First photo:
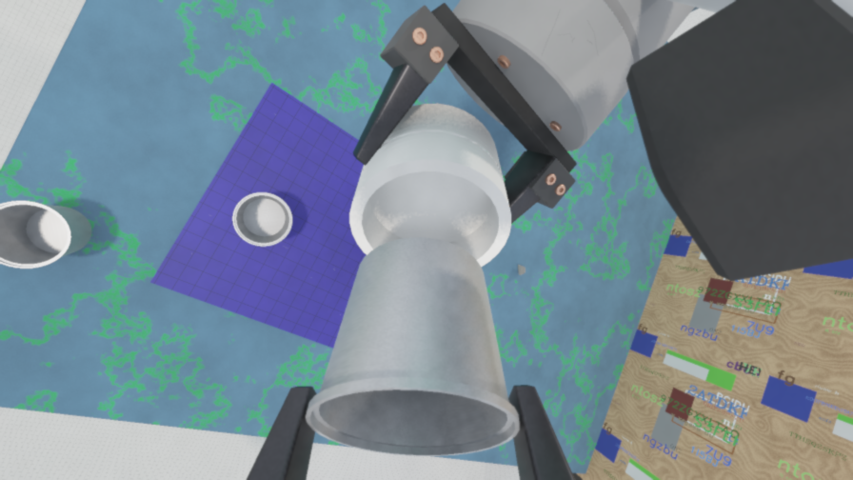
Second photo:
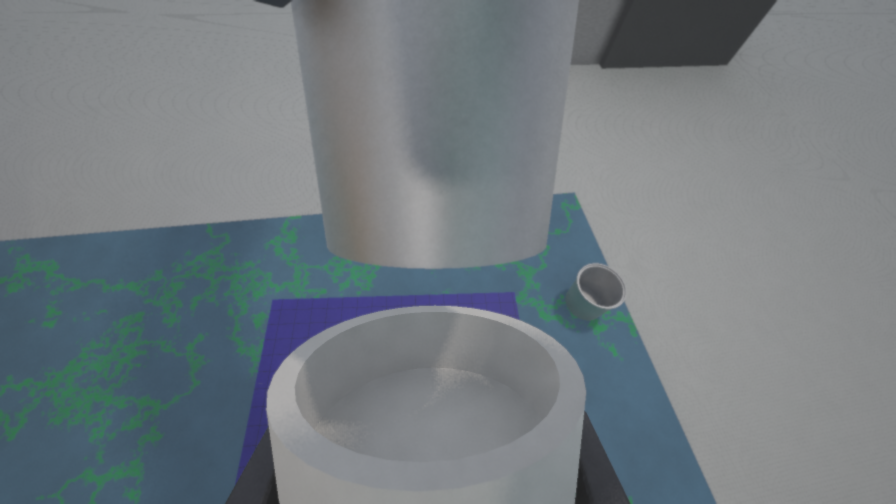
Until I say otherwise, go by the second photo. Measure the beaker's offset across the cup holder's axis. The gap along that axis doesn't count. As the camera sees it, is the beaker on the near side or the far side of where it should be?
the far side

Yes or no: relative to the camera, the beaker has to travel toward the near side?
Yes

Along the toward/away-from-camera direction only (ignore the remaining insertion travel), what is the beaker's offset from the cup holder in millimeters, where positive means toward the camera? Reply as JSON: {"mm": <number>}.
{"mm": -1.6}

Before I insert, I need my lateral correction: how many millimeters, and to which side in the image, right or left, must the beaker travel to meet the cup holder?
1.9 mm, left

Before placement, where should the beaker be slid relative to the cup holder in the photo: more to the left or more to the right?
It should be slid more to the left.

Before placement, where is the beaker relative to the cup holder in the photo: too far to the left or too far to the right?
It's too far to the right.
